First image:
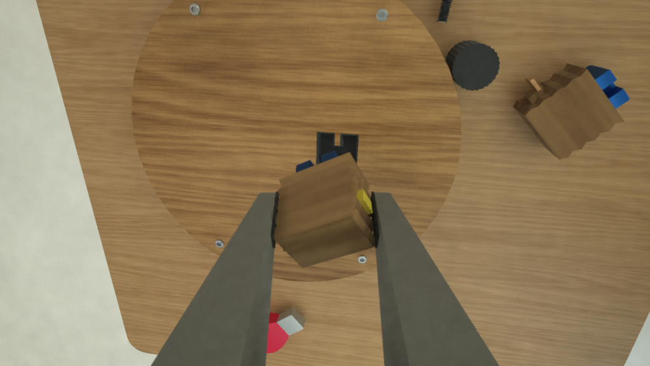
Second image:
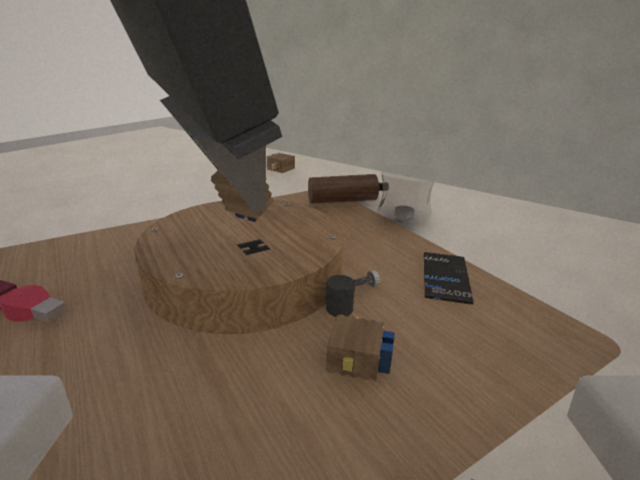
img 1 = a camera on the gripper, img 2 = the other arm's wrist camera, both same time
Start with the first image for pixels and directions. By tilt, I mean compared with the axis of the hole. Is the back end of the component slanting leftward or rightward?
It slants rightward.
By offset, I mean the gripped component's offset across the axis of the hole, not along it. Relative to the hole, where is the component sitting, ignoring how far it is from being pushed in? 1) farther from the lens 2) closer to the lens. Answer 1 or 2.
2
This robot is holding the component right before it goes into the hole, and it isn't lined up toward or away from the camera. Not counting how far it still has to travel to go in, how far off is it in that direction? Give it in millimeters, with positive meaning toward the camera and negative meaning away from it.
+1 mm
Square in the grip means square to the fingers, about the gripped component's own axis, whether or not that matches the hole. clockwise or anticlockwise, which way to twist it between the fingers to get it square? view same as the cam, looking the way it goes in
clockwise
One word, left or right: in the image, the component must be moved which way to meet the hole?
right
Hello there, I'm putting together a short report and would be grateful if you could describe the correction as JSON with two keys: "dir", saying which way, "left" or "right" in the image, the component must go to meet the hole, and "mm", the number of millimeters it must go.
{"dir": "right", "mm": 2}
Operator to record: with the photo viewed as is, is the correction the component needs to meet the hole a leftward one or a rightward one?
Rightward
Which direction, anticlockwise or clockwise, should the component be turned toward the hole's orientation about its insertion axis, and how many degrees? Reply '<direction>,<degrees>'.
clockwise,27
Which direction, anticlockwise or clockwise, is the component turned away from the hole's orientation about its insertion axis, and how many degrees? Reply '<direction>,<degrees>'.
anticlockwise,27
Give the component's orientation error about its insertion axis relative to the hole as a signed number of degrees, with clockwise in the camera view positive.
-27°
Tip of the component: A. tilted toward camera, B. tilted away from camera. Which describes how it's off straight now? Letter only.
A
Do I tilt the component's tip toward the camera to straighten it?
No.
